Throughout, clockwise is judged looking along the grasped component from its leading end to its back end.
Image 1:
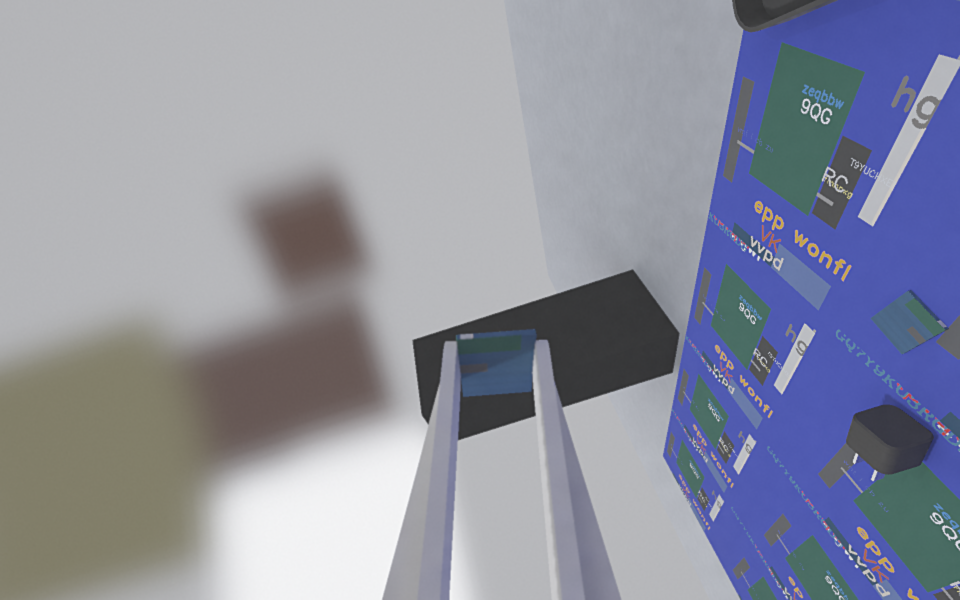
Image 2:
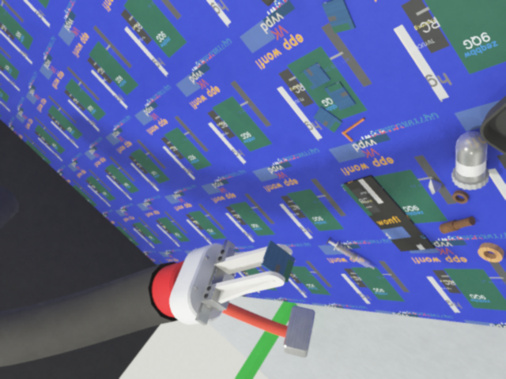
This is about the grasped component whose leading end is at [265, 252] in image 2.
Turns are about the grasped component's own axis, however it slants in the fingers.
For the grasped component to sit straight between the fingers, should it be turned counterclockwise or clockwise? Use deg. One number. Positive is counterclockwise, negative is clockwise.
+4.3

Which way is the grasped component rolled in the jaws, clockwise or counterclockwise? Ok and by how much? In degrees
4.3° clockwise
